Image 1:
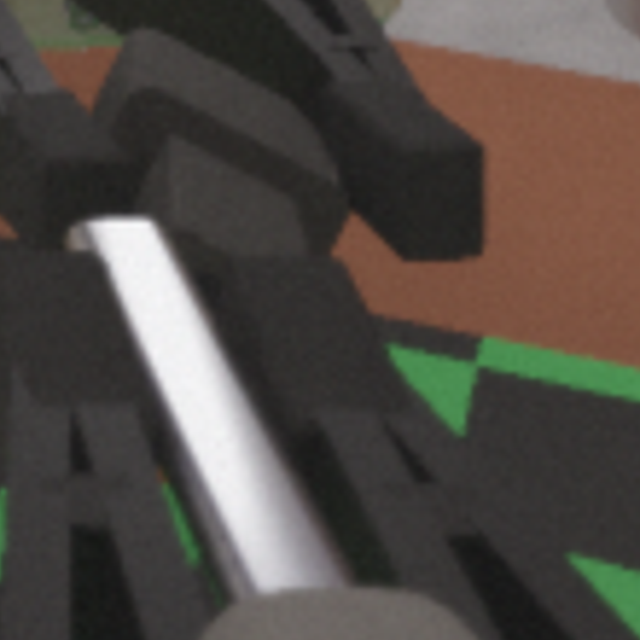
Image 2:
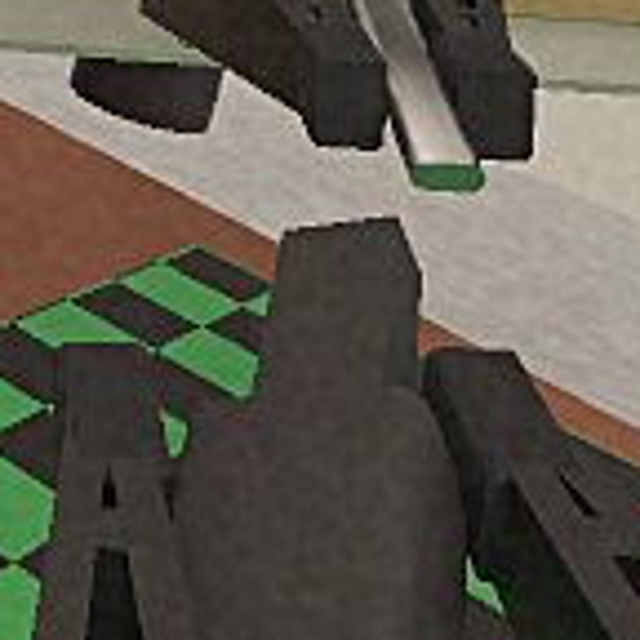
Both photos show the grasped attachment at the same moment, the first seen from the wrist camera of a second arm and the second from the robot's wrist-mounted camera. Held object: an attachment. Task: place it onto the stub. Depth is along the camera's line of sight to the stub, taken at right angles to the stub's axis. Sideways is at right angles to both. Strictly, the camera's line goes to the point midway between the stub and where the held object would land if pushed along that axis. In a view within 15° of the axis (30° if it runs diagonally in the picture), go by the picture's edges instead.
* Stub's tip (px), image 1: x=117, y=243
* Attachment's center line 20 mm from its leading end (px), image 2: x=329, y=418
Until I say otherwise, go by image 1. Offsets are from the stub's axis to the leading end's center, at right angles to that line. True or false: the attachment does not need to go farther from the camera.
True
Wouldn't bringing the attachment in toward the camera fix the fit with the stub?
Yes
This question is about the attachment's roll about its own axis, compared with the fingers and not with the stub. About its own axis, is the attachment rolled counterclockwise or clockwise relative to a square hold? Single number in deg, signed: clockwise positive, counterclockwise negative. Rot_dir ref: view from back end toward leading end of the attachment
-26
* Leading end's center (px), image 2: x=351, y=252
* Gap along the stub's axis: 0.004 m
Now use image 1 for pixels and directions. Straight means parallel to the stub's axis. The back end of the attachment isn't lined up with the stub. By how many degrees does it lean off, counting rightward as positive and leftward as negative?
+8°
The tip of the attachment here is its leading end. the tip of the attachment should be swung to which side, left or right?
right
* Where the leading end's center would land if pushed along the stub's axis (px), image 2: x=345, y=229
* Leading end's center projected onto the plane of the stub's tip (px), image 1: x=245, y=339
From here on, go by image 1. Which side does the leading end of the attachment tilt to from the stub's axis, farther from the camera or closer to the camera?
Closer
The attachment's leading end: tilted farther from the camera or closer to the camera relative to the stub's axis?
Closer
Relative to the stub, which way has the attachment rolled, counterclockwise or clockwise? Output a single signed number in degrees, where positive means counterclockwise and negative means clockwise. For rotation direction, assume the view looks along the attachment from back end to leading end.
25
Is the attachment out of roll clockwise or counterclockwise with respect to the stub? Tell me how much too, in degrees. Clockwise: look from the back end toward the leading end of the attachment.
25° counterclockwise
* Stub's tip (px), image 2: x=447, y=177
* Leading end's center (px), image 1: x=230, y=311
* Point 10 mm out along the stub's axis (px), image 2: x=472, y=240
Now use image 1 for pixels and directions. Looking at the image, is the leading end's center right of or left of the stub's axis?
Right
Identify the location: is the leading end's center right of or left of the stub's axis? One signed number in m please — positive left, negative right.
-0.005
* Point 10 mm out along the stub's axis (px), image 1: x=86, y=179
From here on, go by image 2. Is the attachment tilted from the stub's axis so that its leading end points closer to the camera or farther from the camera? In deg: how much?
2° closer
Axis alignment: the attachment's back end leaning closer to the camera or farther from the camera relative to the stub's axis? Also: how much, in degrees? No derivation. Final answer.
2° farther
